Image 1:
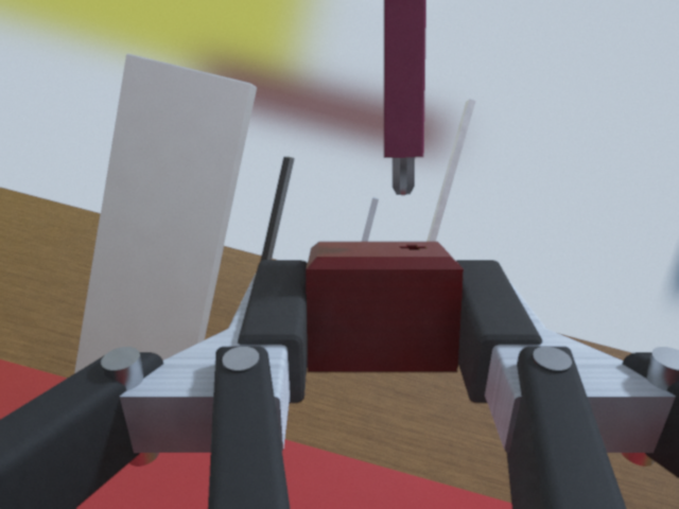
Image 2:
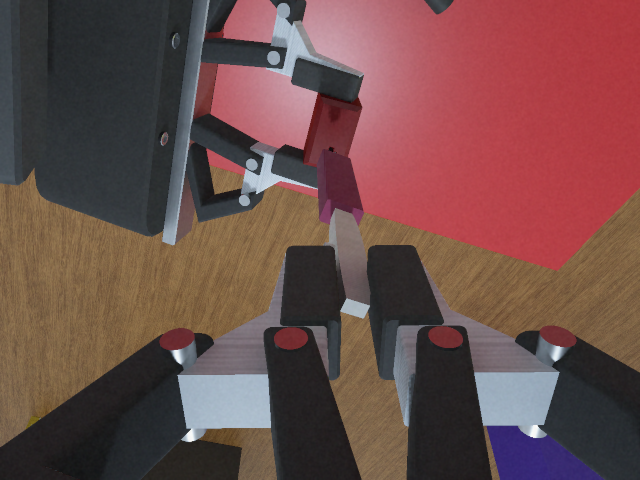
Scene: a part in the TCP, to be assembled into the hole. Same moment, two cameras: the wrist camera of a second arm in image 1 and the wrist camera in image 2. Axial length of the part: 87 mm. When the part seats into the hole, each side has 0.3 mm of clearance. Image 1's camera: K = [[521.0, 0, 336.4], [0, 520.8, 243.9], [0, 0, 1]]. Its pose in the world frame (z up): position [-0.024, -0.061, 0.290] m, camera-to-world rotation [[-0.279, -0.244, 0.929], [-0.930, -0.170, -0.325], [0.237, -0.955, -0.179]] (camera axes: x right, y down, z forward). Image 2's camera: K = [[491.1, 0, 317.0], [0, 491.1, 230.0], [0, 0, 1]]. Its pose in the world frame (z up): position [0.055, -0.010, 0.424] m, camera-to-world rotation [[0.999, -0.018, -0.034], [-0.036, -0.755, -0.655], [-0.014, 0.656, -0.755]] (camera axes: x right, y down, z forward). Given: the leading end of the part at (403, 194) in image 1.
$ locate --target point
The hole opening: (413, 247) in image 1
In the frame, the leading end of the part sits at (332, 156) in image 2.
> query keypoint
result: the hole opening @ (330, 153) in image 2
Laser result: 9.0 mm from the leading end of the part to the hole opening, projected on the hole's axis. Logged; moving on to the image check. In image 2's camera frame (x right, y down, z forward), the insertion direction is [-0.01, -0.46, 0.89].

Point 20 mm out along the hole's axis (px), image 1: (416, 126)
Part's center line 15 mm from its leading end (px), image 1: (403, 101)
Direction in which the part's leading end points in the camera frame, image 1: [0.02, 0.98, 0.22]
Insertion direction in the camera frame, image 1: [0.00, 0.98, 0.22]
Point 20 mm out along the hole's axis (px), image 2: (332, 173)
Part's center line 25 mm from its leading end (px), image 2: (336, 182)
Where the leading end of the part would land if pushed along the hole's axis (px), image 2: (331, 148)
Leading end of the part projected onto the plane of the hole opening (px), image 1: (401, 247)
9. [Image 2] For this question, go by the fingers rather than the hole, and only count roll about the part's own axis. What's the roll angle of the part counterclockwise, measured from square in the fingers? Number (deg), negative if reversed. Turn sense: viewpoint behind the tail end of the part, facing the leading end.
-21
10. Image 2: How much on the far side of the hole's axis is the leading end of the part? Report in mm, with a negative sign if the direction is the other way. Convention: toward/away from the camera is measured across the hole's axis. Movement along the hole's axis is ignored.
-2
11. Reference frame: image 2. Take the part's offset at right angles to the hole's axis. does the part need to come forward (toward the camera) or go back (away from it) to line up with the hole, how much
back, 2 mm
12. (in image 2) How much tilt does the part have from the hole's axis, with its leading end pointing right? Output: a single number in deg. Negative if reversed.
0
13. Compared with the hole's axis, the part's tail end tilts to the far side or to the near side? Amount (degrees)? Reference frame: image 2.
Near side, 1°
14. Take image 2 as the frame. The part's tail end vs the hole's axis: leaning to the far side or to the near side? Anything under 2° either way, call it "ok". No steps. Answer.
ok
